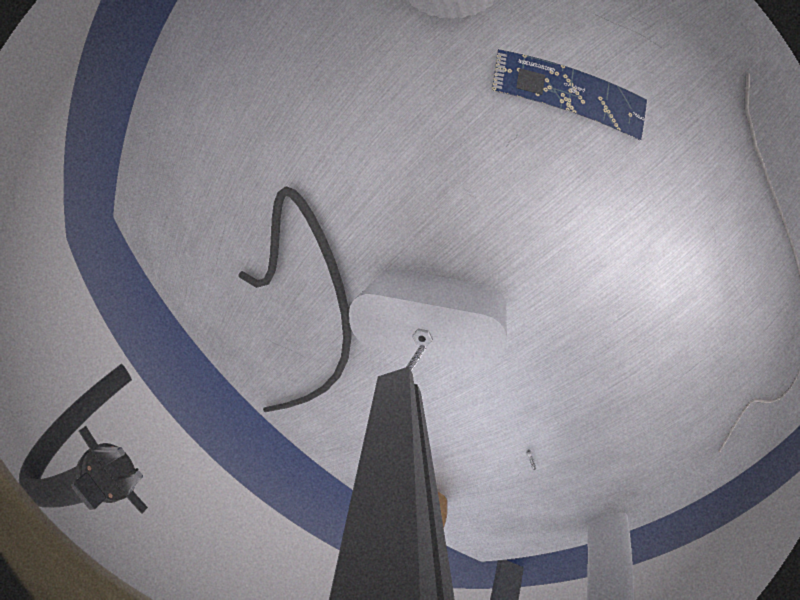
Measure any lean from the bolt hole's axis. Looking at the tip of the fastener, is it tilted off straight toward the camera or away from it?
Toward
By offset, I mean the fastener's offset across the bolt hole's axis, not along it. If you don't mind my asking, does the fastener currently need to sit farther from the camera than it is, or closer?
farther
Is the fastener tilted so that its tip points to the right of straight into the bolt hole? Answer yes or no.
yes
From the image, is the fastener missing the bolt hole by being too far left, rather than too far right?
No
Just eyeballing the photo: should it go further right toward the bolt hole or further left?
It should go further left.
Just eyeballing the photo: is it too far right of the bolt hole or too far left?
It's too far right.
